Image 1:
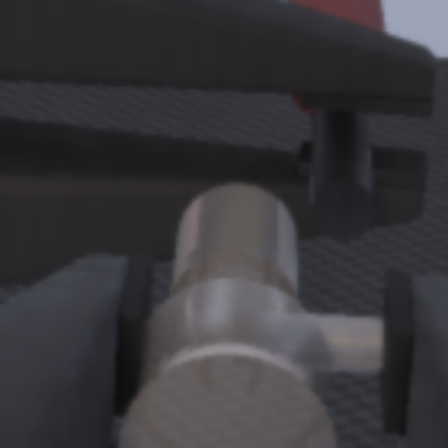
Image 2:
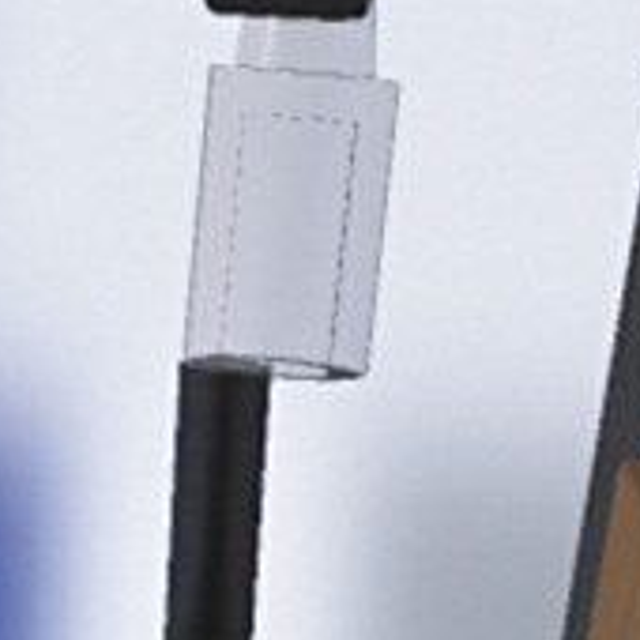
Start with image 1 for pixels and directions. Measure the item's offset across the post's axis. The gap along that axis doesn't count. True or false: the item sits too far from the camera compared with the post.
True
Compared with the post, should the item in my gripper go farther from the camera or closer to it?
It should go closer to the camera.
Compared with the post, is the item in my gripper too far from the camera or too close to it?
It's too far from the camera.
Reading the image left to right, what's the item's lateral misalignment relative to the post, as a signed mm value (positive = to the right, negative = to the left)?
-10 mm
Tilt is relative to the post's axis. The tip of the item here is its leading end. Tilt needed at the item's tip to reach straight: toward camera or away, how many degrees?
Away, 2°
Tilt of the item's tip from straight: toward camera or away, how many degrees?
Toward, 2°
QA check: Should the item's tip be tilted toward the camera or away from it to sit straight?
The tip should be tilted 2° away from the camera.
